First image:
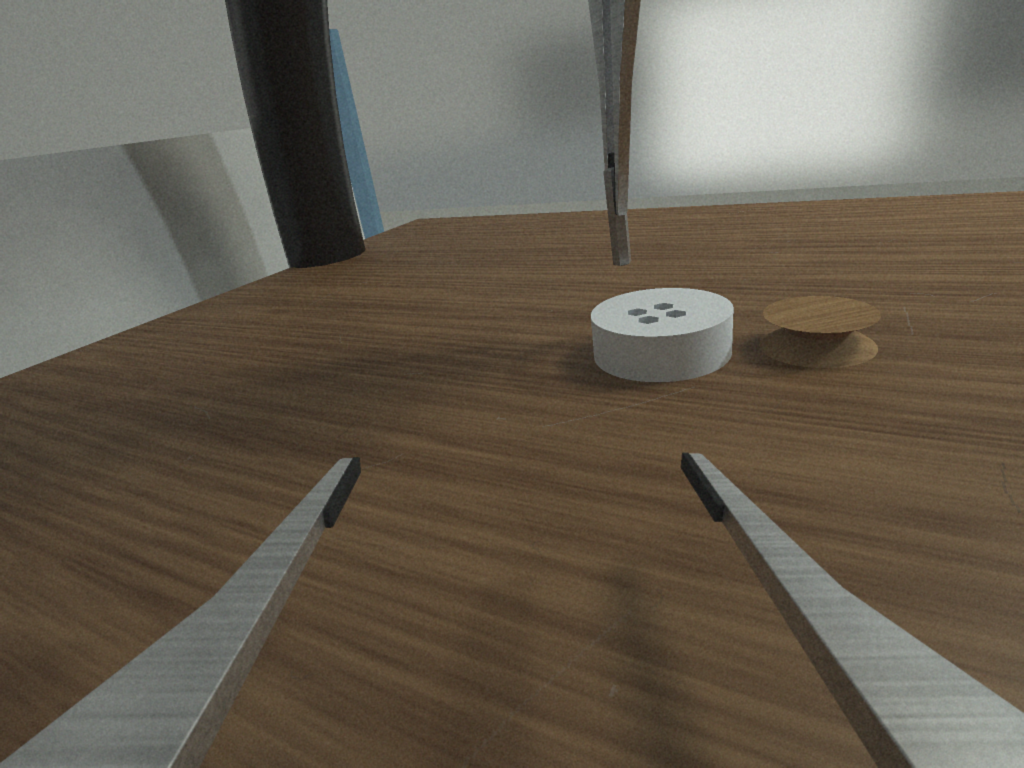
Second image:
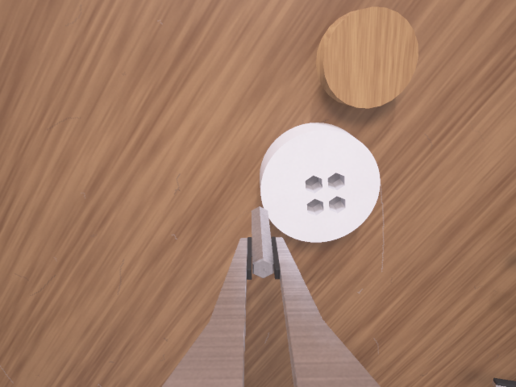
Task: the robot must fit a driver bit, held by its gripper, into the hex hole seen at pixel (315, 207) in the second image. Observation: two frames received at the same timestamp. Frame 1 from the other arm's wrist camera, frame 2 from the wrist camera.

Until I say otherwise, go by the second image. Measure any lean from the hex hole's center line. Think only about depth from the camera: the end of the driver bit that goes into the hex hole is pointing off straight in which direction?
Toward the camera
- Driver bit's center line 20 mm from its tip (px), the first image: x=618, y=224

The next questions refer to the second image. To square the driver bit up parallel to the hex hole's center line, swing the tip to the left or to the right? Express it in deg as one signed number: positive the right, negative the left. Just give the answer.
-0.7

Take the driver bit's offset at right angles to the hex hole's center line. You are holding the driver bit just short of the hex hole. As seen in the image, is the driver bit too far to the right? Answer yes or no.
No
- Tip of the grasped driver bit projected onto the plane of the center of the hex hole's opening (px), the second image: x=258, y=202
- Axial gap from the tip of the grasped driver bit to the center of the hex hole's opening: 15.3 mm
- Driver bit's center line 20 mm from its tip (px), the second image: x=260, y=234
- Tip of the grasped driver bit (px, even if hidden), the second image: x=259, y=214

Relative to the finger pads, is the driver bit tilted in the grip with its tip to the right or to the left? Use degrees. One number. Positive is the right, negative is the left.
-0.6

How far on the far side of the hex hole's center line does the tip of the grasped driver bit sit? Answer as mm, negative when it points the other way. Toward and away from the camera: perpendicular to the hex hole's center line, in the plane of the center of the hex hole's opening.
-11.3

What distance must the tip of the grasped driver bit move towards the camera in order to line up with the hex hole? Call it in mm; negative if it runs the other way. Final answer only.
-11.3
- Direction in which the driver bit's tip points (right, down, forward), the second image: [-0.02, -0.40, 0.92]
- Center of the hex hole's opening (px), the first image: x=636, y=312
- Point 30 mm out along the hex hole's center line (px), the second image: x=326, y=232
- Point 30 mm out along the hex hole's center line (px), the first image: x=634, y=248
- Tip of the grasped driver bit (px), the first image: x=622, y=263
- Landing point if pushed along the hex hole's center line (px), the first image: x=623, y=292

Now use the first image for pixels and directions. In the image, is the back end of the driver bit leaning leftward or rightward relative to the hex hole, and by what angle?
Leftward, 2.5°

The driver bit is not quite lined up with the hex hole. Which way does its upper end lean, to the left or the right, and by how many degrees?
To the left, 2.5°

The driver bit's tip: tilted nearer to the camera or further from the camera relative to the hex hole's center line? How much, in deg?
0.7° further
